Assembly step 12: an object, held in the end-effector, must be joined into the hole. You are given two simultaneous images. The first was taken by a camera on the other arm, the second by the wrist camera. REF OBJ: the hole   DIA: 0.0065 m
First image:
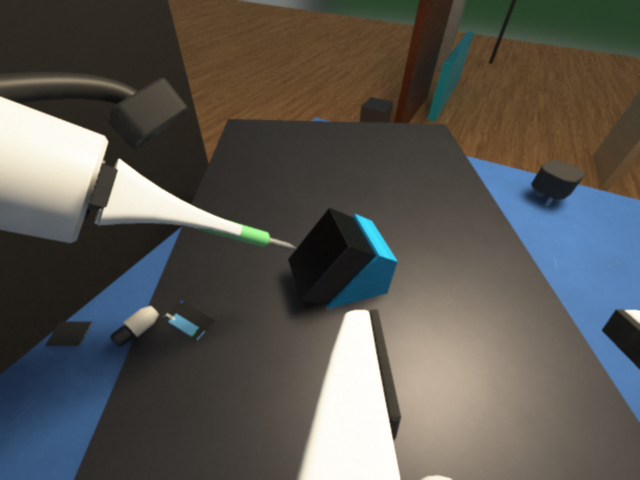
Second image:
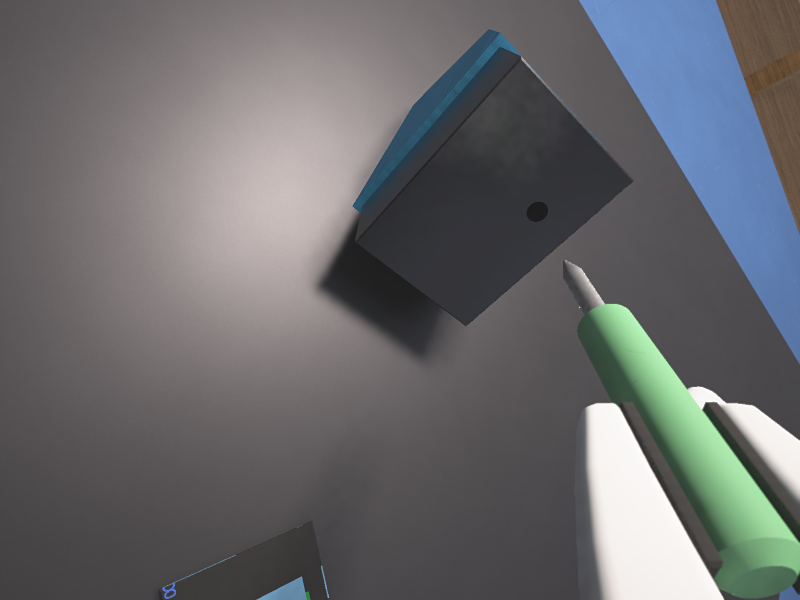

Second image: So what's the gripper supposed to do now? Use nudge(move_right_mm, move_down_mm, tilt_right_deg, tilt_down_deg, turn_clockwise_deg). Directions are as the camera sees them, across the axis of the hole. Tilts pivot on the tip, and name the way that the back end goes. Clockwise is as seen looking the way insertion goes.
nudge(0.0, -1.3, 0, 0, 0)
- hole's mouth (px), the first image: [325, 254]
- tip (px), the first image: [296, 248]
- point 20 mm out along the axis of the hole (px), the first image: [306, 249]
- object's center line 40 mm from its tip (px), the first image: [251, 235]
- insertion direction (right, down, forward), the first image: [0.76, 0.24, 0.60]
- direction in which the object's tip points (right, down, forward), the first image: [0.76, 0.24, 0.60]
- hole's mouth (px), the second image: [537, 211]
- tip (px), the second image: [564, 261]
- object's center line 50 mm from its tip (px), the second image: [652, 404]
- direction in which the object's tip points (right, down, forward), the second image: [0.00, -0.53, 0.85]
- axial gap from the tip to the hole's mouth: 29.9 mm
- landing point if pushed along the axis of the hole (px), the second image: [536, 215]
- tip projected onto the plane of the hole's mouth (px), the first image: [324, 256]
